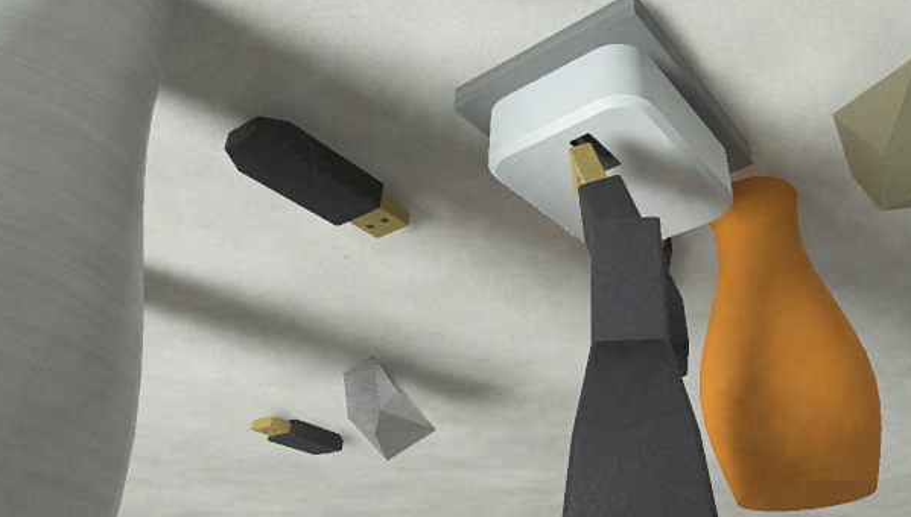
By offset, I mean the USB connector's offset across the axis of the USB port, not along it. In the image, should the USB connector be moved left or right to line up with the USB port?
Right
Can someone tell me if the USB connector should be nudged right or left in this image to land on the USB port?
It should be nudged right.
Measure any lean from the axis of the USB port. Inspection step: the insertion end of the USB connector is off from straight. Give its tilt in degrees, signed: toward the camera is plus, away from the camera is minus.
-9°
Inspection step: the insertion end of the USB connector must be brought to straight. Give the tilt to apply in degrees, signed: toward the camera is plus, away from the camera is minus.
9°
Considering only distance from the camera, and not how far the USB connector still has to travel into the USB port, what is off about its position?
It is too close to the camera
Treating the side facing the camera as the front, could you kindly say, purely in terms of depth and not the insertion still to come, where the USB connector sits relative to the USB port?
In front of it
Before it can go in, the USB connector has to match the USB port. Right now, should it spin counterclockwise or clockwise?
counterclockwise
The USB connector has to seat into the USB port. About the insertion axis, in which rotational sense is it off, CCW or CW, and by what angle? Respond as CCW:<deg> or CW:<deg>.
CW:31
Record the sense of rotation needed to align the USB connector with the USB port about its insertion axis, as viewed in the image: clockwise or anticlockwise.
anticlockwise
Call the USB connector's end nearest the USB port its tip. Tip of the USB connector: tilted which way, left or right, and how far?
16° to the left
